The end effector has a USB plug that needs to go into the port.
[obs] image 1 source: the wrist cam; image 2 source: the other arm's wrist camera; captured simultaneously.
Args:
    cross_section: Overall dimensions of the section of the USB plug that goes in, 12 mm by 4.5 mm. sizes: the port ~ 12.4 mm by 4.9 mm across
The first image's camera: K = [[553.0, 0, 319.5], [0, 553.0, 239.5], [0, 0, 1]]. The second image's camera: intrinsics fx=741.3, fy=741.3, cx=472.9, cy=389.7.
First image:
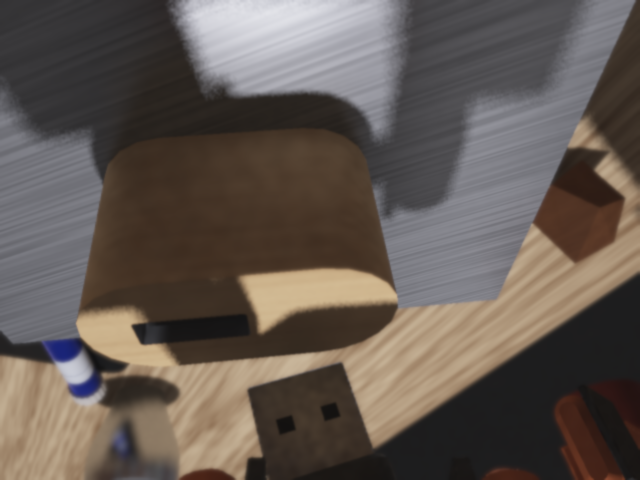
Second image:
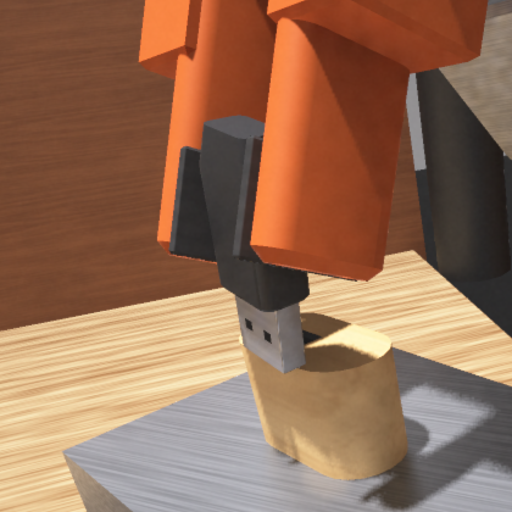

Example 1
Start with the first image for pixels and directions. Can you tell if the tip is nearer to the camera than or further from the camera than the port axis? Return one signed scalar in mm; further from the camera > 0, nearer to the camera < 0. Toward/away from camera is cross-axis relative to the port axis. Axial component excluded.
+9.3
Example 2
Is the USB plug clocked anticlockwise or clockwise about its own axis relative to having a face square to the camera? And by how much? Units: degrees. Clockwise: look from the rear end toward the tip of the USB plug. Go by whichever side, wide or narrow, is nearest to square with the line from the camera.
clockwise, 5°
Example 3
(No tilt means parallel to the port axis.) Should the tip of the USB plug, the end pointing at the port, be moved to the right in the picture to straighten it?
Yes
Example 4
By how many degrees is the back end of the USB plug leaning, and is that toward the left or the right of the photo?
11°, toward the right.
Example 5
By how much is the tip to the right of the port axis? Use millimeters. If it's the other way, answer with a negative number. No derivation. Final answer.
+11.7
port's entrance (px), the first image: [192, 330]
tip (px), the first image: [295, 381]
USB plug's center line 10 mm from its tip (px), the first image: [319, 461]
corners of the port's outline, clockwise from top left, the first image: [129, 324], [246, 313], [251, 335], [141, 345]
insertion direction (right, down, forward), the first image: [-0.10, -0.78, 0.62]
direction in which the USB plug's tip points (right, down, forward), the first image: [-0.29, -0.75, 0.59]
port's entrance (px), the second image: [292, 334]
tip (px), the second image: [274, 355]
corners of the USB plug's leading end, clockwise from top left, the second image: [242, 346], [265, 337], [307, 364], [284, 375]
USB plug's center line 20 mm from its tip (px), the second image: [258, 243]
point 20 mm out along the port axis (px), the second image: [268, 229]
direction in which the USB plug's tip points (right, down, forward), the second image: [-0.03, 0.82, 0.57]
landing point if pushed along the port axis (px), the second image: [277, 368]
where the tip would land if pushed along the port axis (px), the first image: [294, 362]
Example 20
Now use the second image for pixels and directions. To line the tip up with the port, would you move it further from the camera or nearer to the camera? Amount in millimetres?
further, 14.4 mm
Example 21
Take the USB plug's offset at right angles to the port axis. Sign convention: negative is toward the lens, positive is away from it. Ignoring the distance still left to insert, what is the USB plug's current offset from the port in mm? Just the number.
-14.4
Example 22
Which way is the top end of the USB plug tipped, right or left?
It's tipped right.
